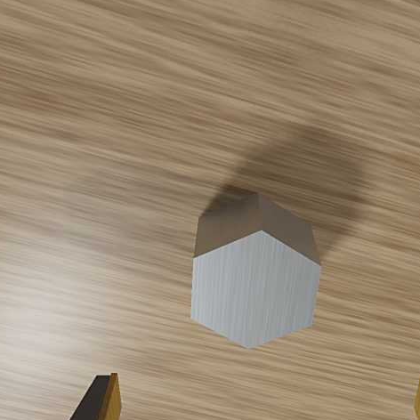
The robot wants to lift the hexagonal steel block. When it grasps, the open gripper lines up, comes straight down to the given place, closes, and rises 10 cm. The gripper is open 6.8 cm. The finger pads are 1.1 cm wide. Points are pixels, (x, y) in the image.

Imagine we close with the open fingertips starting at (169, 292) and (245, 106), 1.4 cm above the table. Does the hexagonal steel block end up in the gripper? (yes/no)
no
